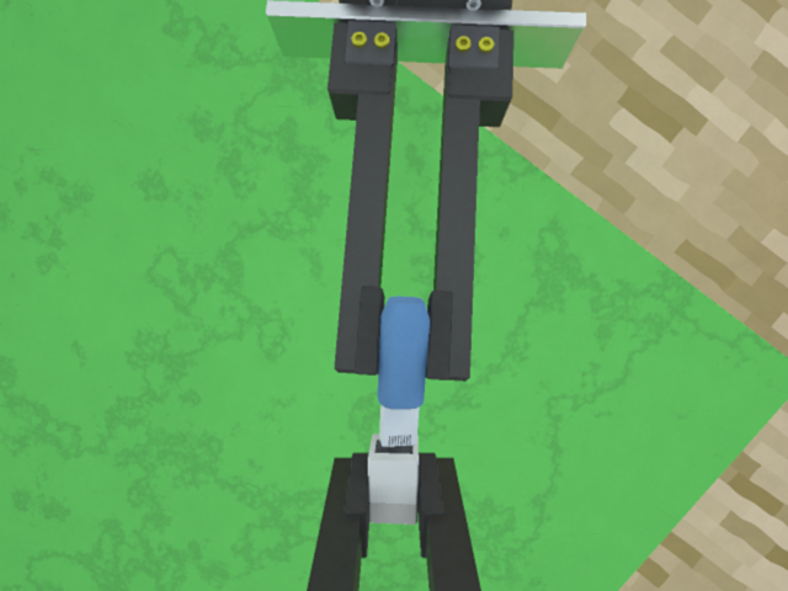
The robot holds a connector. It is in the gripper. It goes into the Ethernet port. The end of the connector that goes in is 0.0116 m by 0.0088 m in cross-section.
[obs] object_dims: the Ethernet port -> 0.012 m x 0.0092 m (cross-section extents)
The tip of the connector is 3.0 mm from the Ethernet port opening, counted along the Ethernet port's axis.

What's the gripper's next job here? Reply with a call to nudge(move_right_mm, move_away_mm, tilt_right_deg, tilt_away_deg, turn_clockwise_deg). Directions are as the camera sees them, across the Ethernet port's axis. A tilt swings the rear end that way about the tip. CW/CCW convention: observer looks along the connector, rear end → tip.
nudge(-1.2, 1.0, -3, 0, 13)
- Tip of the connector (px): (397, 440)
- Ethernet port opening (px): (394, 446)
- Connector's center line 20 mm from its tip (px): (400, 386)
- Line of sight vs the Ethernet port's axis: 57°
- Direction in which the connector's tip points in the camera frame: [-0.05, 0.98, 0.21]
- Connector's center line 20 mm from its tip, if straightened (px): (397, 386)
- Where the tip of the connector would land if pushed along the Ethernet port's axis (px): (397, 448)
